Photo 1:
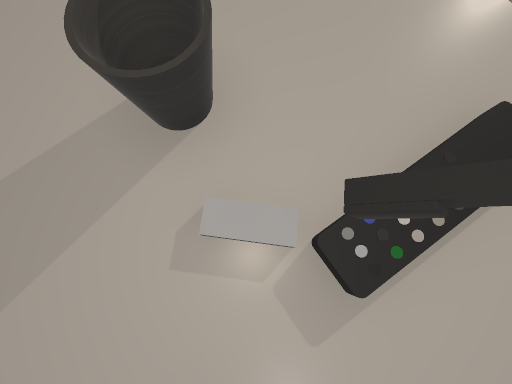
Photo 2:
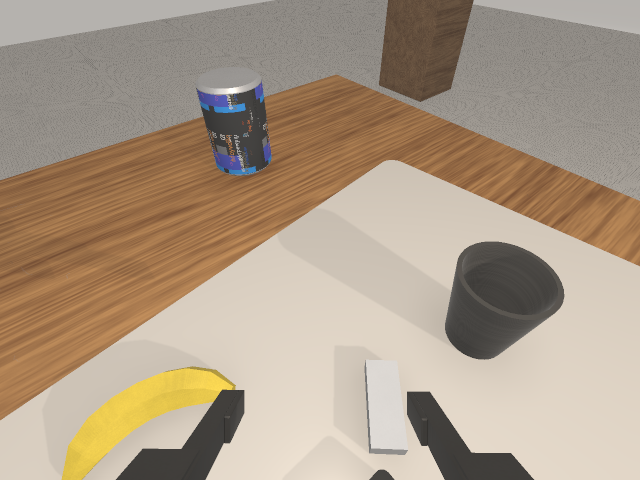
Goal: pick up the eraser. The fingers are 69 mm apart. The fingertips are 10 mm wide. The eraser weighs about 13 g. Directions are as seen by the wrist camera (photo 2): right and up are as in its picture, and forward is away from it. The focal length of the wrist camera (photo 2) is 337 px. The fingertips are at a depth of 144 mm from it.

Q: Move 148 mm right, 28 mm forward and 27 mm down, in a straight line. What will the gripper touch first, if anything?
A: Nothing
